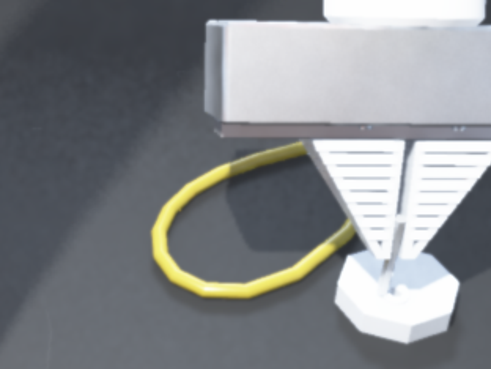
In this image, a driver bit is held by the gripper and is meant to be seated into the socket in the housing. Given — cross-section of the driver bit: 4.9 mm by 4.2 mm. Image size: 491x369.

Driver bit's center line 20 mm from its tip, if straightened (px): [390, 252]
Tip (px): [381, 292]
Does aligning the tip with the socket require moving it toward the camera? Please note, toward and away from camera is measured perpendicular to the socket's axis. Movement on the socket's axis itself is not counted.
No
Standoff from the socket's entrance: 0 mm
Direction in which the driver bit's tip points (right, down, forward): [-0.11, 0.71, 0.70]
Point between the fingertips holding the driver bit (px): [392, 256]
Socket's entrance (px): [396, 292]
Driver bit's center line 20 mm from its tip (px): [391, 254]
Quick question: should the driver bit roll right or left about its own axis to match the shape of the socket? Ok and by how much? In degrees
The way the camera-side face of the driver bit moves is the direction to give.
Unclear from this view: somewhere between 37° left and 9° right. A closer look or another angle would help.
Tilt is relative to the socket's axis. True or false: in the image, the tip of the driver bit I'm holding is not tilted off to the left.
False
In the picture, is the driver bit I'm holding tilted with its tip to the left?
Yes
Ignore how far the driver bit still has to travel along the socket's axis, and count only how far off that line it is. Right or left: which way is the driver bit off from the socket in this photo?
It's off to the left.
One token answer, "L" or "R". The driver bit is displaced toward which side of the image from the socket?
L
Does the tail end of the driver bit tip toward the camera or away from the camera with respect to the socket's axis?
Toward
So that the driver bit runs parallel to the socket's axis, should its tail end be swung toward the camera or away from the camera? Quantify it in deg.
3° away
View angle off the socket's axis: 51°
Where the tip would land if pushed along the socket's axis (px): [381, 292]
